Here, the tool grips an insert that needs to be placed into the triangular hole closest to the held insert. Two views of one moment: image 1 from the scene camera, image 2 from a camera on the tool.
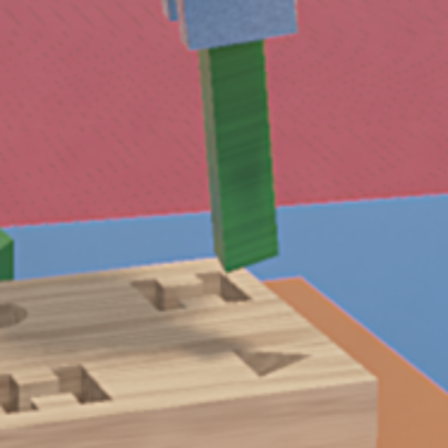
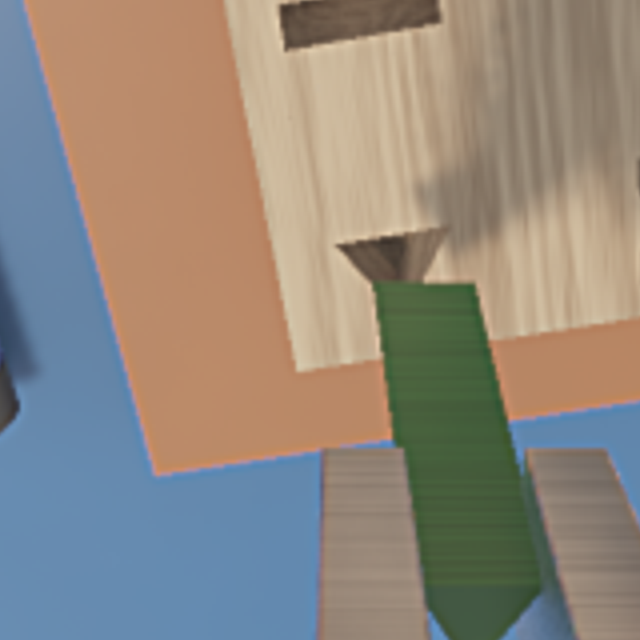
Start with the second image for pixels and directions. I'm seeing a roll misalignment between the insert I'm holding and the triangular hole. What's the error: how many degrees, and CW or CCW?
10° CW
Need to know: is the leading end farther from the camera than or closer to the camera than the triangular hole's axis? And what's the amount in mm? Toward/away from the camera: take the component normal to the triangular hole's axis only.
5.1 mm closer
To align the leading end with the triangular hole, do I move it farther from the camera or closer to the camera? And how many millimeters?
5.1 mm farther
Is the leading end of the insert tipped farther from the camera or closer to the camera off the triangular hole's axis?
farther
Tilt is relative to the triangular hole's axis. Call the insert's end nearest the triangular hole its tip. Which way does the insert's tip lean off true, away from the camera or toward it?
Away
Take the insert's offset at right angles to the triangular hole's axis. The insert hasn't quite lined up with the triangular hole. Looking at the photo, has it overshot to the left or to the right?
It has overshot to the right.
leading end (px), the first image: (239, 260)
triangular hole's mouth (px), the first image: (268, 360)
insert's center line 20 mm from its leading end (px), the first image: (232, 163)
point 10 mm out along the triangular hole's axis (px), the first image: (268, 312)
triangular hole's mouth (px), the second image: (396, 263)
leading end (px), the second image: (421, 309)
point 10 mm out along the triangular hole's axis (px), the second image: (402, 301)
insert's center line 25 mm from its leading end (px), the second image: (439, 407)
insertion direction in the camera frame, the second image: [-0.02, -0.64, 0.77]
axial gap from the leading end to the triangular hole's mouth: 20.4 mm
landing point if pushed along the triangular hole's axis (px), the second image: (407, 230)
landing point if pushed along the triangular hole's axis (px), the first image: (239, 359)
